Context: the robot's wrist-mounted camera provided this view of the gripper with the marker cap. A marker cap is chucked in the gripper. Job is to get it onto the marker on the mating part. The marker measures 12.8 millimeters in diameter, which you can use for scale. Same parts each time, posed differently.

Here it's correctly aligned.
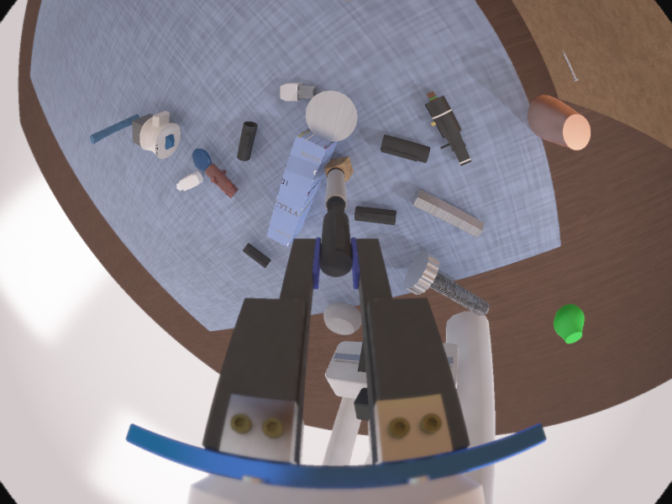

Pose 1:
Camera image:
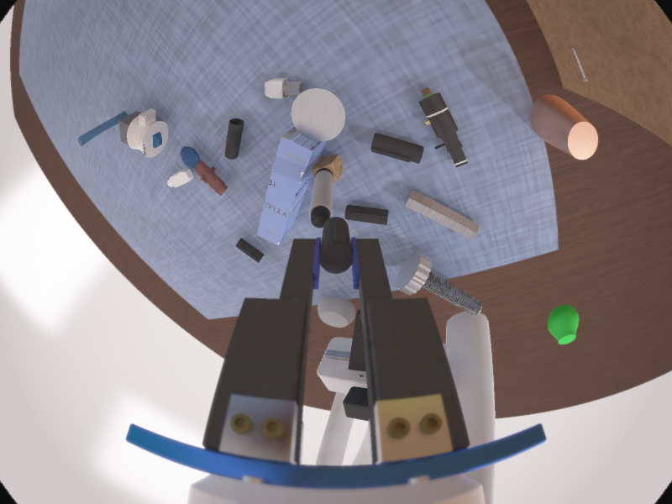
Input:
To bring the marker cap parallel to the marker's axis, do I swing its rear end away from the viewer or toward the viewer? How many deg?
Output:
away, 16°

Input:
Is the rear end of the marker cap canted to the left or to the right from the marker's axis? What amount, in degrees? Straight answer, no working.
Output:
left, 1°

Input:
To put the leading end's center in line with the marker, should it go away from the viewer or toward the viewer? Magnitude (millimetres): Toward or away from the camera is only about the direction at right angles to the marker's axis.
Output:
toward, 1 mm

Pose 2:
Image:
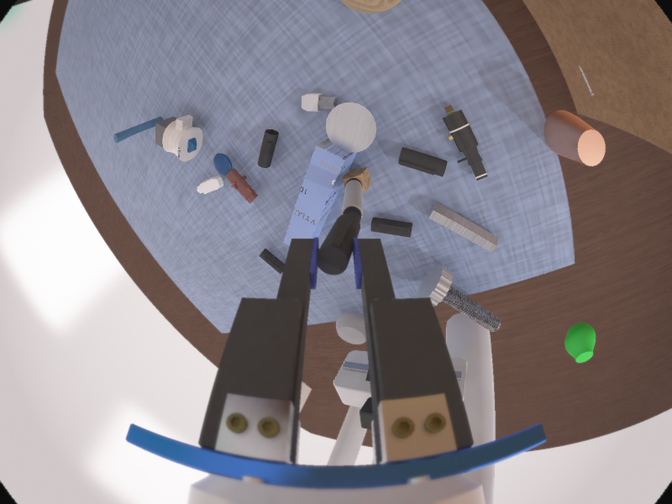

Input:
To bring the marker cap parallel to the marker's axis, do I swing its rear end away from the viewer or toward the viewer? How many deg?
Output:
away, 4°

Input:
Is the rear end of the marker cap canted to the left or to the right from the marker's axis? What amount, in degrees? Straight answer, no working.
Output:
left, 8°

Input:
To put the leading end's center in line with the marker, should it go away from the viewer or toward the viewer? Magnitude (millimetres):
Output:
away, 4 mm

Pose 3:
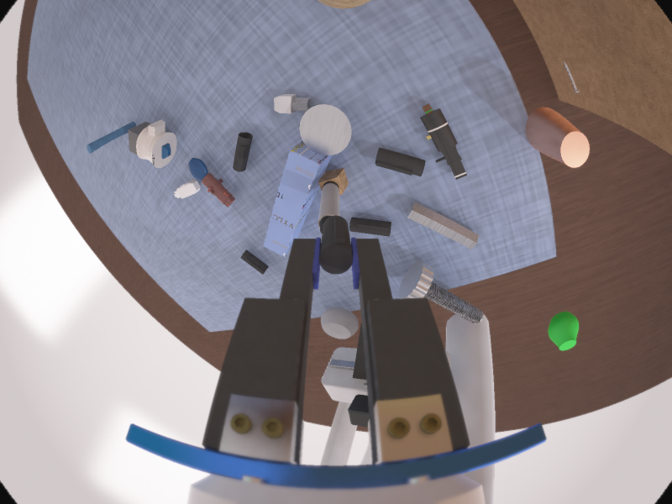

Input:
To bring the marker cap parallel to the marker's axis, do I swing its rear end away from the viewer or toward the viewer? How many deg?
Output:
away, 10°

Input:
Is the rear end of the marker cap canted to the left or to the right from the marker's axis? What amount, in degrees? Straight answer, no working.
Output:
0°

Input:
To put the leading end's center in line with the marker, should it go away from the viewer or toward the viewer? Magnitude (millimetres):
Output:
away, 9 mm

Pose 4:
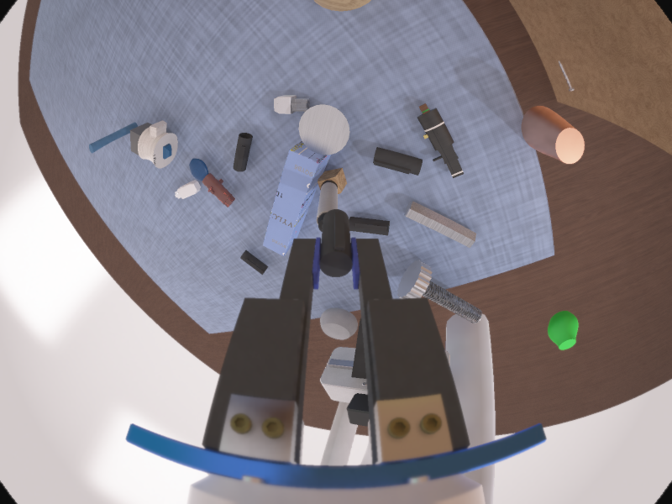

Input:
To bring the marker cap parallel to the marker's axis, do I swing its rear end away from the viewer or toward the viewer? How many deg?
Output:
toward, 1°

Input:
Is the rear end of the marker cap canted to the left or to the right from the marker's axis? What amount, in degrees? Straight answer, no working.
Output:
0°

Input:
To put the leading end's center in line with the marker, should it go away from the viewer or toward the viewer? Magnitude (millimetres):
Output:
away, 13 mm
